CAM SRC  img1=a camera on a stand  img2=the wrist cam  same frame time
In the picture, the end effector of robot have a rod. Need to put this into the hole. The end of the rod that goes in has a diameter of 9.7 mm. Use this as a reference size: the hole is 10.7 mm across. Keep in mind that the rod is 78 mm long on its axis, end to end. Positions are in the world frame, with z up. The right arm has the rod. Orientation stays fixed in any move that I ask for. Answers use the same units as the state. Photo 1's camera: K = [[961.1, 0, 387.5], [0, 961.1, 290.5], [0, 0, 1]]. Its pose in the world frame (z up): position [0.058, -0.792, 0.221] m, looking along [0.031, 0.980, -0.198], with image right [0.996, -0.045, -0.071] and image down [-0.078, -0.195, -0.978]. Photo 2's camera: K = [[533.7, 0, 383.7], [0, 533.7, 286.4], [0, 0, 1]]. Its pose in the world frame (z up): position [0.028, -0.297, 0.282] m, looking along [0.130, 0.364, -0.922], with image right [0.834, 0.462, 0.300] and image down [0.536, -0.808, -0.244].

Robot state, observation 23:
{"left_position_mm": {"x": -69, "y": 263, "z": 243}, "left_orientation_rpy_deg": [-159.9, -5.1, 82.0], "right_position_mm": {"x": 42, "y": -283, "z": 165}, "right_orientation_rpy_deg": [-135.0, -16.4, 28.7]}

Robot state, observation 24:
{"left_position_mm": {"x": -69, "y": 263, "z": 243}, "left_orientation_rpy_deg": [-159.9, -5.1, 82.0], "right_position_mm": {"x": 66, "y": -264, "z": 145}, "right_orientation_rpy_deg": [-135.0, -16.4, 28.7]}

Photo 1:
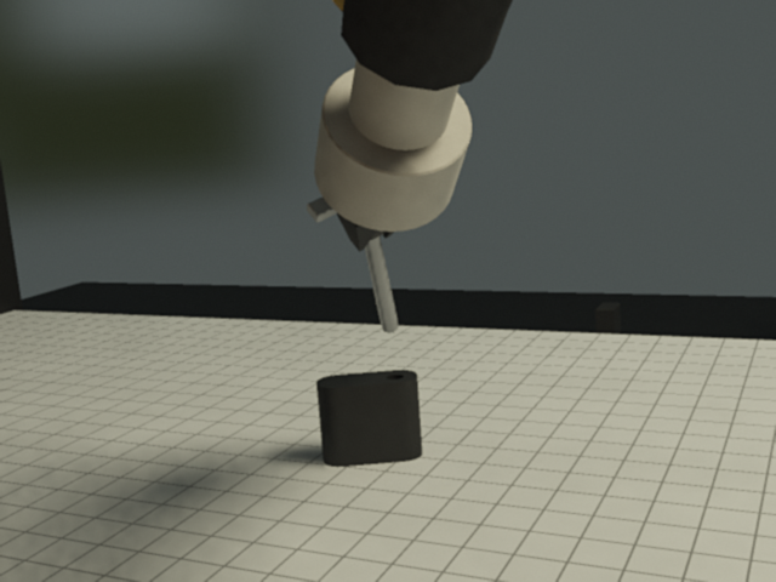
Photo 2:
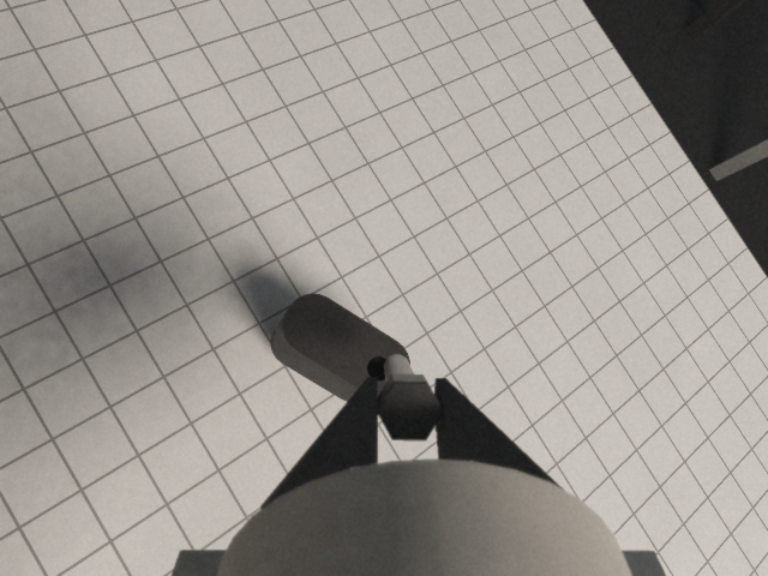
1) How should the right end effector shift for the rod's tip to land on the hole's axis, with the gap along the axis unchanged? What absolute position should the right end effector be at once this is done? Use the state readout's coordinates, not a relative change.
{"x": 67, "y": -261, "z": 145}

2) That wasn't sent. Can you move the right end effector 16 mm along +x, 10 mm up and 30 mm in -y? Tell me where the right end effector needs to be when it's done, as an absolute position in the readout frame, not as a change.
{"x": 82, "y": -294, "z": 155}

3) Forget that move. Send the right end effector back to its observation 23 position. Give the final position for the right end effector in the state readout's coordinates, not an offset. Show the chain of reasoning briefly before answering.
Now at {"x": 66, "y": -264, "z": 145}
Move by {"x": -24, "y": -19, "z": 20}
x: 66 - 24 = 42
y: -264 - 19 = -283
z: 145 + 20 = 165
So: {"x": 42, "y": -283, "z": 165}
